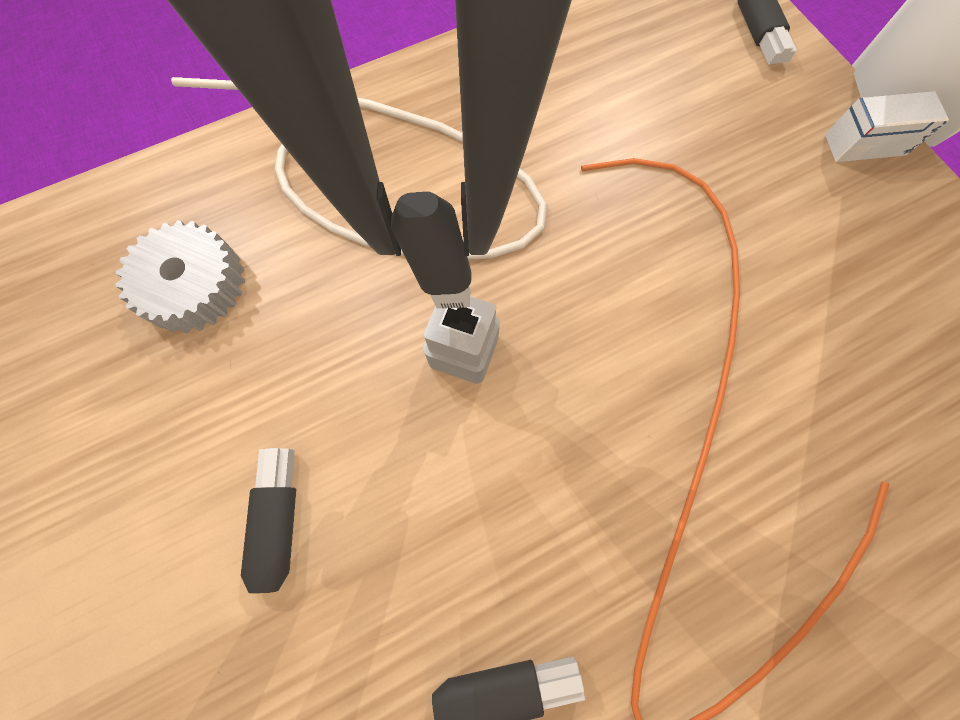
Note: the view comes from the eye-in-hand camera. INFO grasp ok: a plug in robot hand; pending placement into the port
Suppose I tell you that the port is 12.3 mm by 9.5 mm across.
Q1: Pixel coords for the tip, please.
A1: x=453, y=299
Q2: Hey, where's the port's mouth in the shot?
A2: x=460, y=321
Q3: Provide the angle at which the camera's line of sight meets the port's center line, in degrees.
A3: 22 degrees
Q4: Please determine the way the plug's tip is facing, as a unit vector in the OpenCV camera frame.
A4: [0.12, 0.32, 0.94]
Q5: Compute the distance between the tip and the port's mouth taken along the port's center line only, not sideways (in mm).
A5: 13.1 mm
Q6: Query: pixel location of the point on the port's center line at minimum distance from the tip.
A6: x=458, y=307
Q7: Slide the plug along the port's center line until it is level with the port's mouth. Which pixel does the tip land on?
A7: x=455, y=314
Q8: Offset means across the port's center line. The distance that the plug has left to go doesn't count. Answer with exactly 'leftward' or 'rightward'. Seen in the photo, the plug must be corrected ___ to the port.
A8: rightward
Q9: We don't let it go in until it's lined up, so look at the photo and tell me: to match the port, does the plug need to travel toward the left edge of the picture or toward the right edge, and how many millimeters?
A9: Toward the right edge, 1.4 mm
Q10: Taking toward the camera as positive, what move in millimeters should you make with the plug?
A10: 3.0 mm
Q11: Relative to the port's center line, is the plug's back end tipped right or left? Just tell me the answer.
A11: Left
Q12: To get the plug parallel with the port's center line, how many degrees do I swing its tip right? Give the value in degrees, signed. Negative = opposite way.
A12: -7
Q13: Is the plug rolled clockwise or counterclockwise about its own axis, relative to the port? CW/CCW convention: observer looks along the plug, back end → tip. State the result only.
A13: Counterclockwise
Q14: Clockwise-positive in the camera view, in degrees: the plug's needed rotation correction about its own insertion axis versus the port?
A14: 20°
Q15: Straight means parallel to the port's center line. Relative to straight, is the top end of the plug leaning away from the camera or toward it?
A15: It leans 3 degrees away from the camera.
